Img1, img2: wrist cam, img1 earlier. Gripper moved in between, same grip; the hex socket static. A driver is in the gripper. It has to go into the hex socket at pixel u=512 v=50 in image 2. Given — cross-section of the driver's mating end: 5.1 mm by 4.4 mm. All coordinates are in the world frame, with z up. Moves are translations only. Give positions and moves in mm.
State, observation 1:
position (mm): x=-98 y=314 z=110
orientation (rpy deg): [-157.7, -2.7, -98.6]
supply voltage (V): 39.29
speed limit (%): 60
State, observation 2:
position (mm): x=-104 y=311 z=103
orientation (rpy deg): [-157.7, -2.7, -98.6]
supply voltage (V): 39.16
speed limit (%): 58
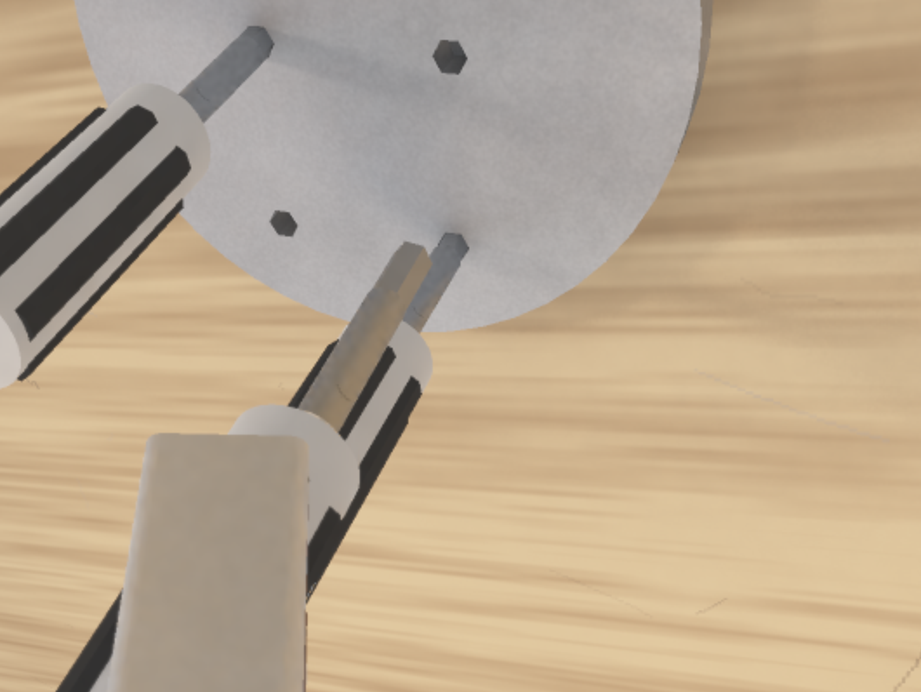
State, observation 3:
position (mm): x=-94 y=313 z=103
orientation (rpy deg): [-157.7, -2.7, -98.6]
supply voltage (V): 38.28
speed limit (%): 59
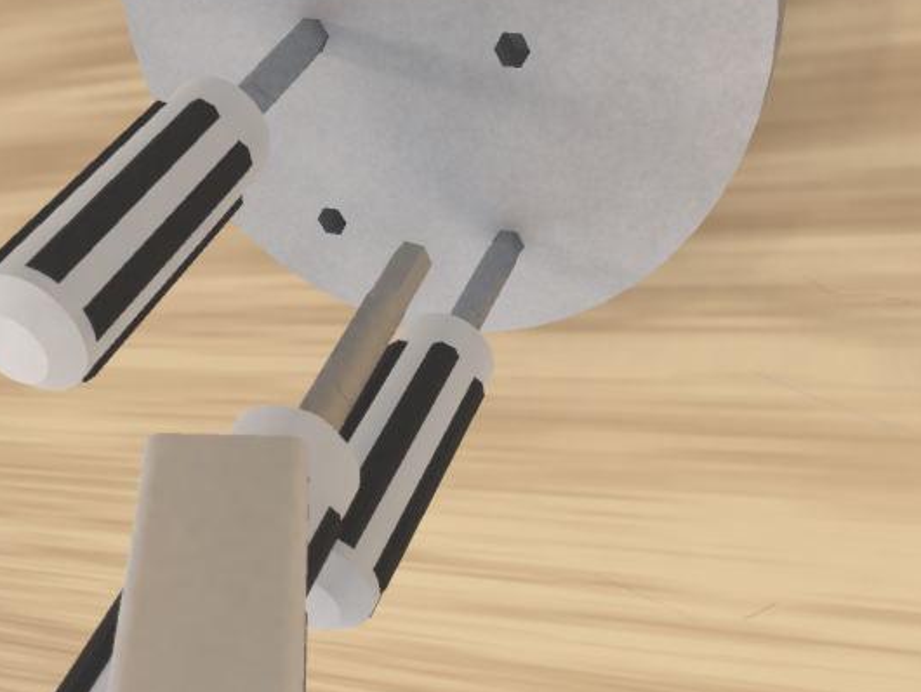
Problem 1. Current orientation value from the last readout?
[-157.7, -2.7, -98.6]

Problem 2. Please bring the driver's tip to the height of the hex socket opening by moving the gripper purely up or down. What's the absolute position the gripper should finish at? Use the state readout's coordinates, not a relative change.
x=-94 y=313 z=61

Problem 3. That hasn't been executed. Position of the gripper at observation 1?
x=-98 y=314 z=110

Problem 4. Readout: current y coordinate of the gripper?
313
